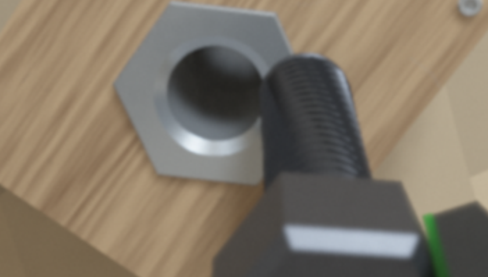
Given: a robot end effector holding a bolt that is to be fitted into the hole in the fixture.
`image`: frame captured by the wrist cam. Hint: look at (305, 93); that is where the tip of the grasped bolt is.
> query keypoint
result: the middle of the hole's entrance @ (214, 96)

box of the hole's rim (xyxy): [165, 47, 264, 144]
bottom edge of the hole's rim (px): (216, 144)
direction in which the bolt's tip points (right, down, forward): [-0.05, -0.43, 0.90]
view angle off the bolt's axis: 23°
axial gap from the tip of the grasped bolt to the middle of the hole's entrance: 1.4 mm
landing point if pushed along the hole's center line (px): (305, 91)
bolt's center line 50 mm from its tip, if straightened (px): (298, 188)
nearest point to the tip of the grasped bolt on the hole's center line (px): (213, 98)

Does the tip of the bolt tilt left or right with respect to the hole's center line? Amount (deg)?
left, 4°

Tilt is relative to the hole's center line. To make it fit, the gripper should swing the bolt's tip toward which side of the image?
Right

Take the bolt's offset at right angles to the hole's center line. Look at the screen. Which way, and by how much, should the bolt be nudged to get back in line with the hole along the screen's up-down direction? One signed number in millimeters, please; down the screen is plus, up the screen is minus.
+1.0 mm

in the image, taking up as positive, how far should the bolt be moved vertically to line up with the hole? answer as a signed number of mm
-1.0 mm

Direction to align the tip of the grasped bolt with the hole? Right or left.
left

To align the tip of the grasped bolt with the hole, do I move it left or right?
left

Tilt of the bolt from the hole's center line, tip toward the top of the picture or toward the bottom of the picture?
up
